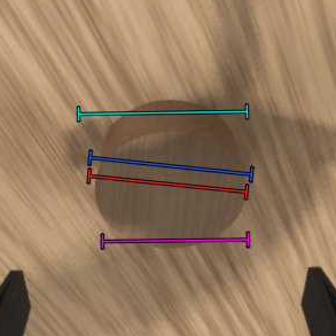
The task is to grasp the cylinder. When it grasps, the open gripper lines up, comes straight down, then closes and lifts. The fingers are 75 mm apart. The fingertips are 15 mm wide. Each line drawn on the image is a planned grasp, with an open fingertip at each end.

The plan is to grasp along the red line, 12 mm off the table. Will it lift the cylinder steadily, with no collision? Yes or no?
Yes
